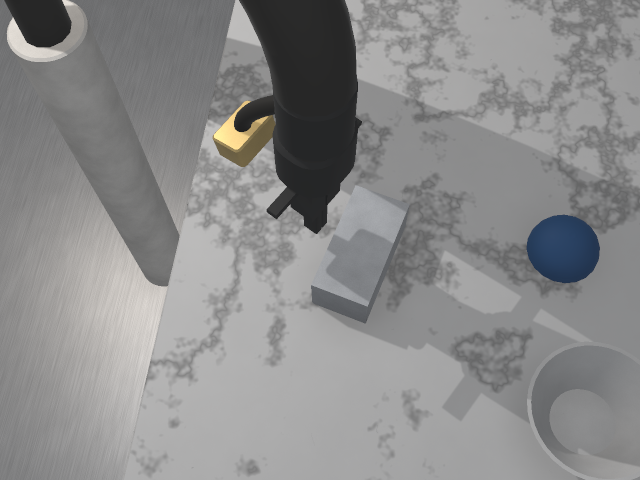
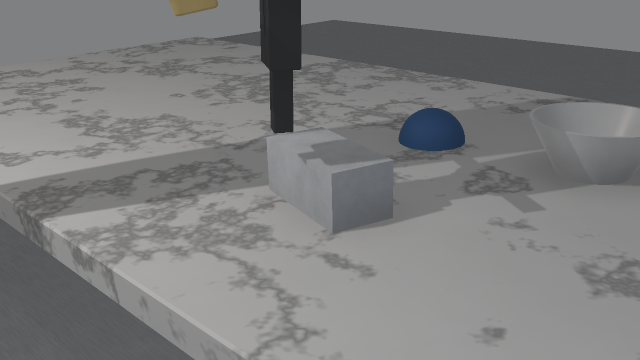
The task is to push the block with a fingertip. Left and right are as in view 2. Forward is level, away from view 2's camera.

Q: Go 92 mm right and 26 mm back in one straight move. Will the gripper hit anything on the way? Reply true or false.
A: false
